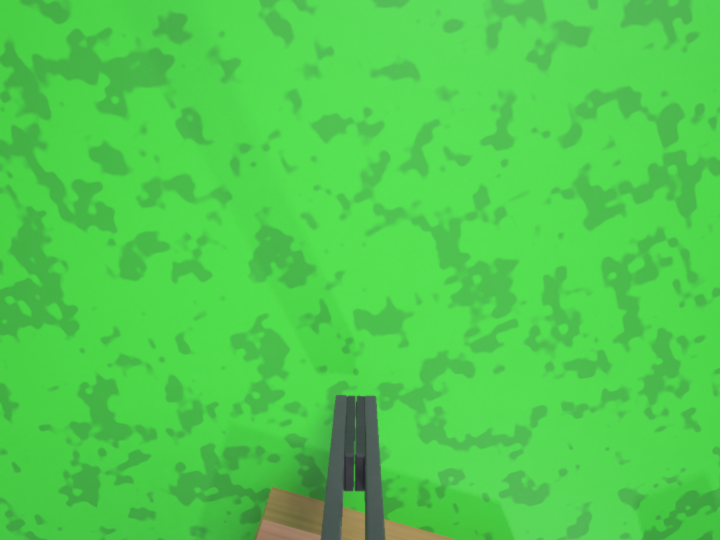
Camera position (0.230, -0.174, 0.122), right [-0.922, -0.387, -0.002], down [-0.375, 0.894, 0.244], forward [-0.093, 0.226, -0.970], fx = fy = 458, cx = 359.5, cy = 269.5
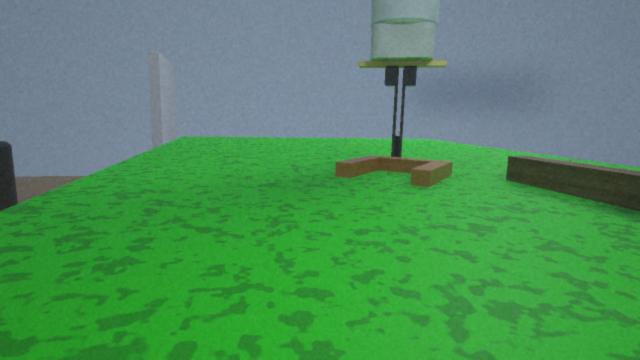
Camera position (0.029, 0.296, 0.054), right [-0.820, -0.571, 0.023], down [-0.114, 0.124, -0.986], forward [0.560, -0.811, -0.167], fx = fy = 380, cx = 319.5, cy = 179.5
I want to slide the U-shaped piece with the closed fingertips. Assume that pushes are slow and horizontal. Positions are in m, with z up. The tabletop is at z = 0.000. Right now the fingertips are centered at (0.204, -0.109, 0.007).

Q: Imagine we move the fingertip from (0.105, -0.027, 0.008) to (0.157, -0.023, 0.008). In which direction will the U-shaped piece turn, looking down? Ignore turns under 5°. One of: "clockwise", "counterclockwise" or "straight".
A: clockwise
